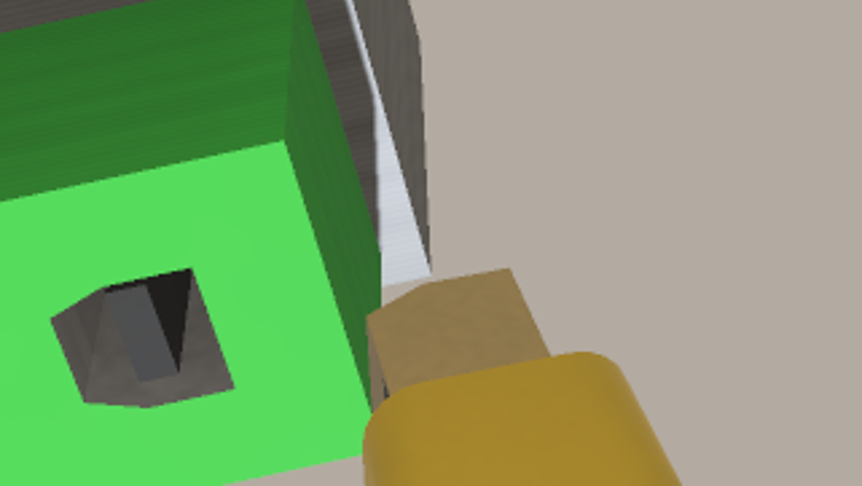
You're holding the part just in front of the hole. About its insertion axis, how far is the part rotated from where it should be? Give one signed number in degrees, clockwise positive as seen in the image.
+11°
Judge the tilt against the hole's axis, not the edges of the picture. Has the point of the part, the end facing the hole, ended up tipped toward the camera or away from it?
Away from it
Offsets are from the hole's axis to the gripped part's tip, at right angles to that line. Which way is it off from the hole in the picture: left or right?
Right
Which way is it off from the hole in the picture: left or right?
Right
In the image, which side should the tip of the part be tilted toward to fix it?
Right
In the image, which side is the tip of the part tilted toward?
Left
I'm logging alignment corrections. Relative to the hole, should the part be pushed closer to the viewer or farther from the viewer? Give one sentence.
It should be pushed farther from the viewer.
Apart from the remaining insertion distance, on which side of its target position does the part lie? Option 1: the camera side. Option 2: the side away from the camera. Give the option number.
1
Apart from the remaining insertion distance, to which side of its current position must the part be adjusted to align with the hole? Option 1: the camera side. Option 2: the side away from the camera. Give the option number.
2
